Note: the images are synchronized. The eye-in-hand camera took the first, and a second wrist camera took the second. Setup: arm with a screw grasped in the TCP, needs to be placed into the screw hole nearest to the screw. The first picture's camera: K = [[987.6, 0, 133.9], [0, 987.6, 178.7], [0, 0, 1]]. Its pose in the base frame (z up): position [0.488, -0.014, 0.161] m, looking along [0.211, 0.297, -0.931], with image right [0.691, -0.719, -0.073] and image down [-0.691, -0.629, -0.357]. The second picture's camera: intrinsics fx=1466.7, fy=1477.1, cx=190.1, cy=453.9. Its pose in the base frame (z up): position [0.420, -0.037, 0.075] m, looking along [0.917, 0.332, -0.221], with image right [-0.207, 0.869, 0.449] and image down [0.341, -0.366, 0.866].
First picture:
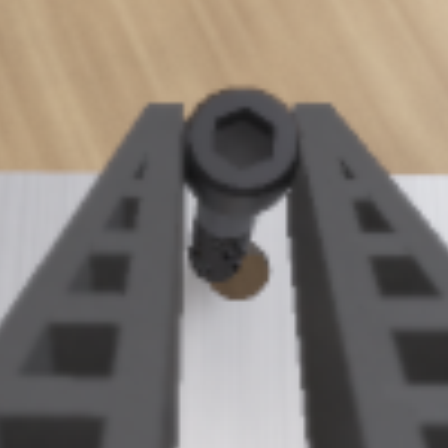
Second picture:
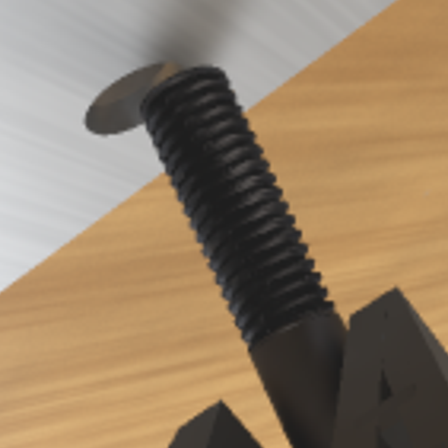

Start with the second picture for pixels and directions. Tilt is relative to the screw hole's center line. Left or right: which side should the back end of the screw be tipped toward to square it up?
Right
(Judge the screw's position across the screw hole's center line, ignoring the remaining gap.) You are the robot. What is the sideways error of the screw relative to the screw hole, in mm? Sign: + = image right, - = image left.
+3.5 mm
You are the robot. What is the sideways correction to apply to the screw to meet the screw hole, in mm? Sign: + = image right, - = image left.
-3.5 mm
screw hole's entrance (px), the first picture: [237, 269]
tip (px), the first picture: [215, 257]
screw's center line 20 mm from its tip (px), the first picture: [225, 214]
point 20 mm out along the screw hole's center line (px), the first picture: [241, 226]
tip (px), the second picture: [181, 92]
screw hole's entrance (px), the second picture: [136, 99]
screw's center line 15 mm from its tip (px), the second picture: [256, 254]
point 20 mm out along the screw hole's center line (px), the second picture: [249, 308]
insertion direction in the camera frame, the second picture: [-0.45, -0.87, 0.22]
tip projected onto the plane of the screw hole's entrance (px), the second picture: [174, 79]
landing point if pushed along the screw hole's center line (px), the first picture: [215, 260]
